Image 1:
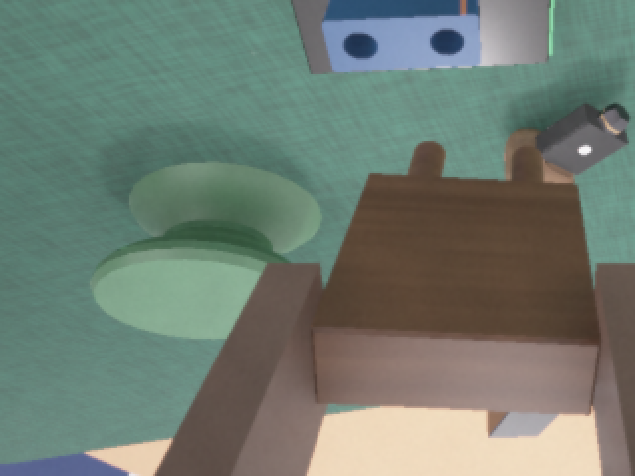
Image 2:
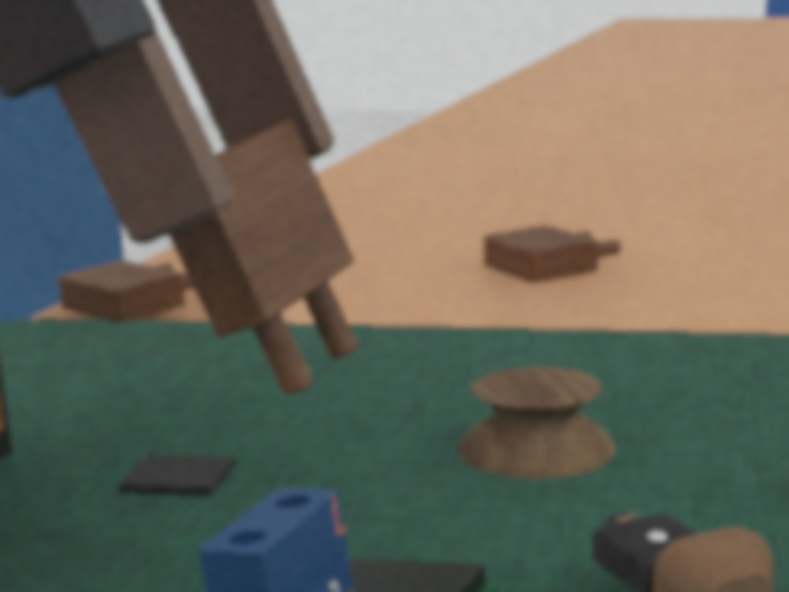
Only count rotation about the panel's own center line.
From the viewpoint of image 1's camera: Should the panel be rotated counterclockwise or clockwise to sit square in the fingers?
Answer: Counterclockwise
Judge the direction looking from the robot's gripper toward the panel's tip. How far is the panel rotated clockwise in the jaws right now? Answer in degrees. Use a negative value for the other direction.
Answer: 4
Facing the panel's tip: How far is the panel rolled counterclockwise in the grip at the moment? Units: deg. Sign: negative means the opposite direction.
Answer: 4
